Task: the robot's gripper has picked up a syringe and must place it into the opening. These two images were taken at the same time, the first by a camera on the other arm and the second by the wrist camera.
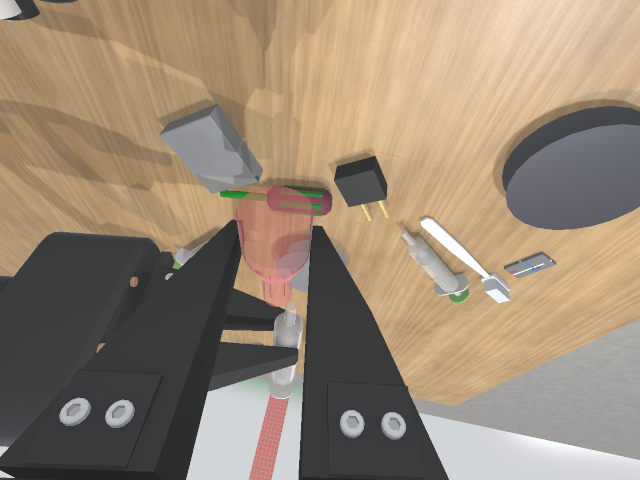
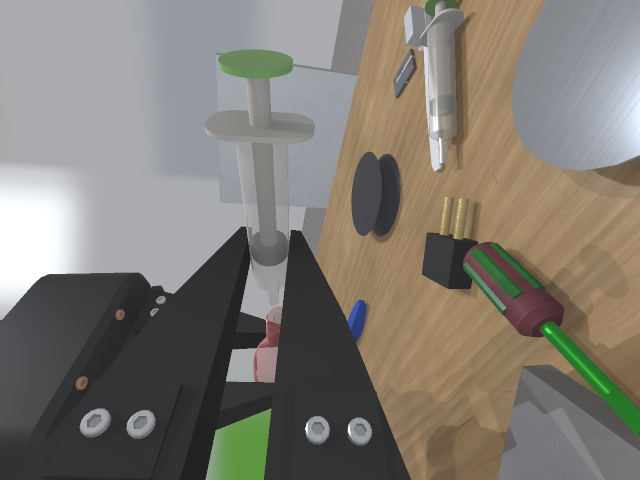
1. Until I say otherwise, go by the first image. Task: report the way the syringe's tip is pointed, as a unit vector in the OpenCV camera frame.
[0.13, -0.69, -0.72]
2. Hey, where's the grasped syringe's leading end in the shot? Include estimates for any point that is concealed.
(291, 306)
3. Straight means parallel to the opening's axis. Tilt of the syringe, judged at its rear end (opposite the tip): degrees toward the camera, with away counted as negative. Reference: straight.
2°
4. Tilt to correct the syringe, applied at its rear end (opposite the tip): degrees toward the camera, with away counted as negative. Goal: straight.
-2°
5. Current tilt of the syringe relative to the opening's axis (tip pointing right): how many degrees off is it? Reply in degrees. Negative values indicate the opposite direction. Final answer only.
+3
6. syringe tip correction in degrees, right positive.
-3
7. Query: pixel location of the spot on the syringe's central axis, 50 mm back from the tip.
(285, 355)
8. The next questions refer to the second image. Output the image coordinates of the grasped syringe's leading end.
(273, 301)
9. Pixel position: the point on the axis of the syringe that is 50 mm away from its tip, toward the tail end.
(266, 206)
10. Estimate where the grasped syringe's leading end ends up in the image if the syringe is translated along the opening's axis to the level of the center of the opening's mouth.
(273, 305)
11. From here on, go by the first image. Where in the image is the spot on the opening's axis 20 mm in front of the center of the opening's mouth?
(278, 316)
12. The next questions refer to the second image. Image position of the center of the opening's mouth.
(281, 318)
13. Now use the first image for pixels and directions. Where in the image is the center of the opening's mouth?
(277, 294)
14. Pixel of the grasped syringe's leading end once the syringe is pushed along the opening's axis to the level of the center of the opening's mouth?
(291, 303)
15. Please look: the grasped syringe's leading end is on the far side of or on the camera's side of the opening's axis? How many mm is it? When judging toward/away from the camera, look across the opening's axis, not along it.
Camera's side, 4 mm
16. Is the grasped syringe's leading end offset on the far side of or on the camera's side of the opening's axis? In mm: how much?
Camera's side, 4 mm
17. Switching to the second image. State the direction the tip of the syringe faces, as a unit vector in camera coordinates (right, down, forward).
[-0.05, 0.73, 0.68]
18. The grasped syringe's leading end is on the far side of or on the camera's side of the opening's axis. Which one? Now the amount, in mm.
Far side, 7 mm
